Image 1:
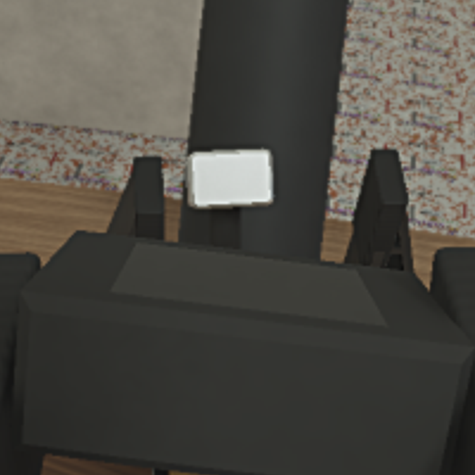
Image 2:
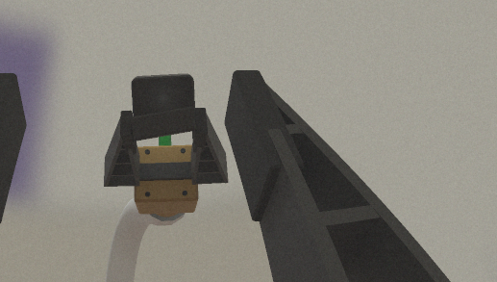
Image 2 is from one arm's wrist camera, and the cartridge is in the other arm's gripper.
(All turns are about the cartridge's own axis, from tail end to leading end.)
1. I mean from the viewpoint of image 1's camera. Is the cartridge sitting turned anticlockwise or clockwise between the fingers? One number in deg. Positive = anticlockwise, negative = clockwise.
-8
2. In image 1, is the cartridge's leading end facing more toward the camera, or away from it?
away
